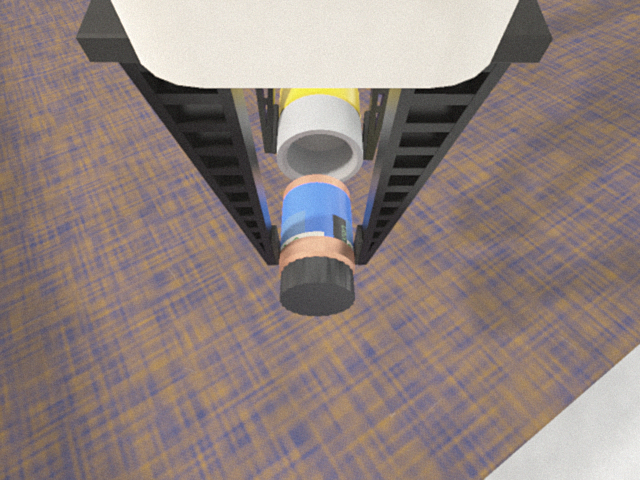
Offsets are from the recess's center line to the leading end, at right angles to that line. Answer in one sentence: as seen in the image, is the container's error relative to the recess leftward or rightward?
Its error is leftward.

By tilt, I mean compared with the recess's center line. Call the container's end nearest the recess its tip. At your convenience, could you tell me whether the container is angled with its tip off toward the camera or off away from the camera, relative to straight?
Away

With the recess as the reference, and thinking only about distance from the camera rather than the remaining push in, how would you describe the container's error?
Further from the camera than the target

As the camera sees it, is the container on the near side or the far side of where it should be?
the far side
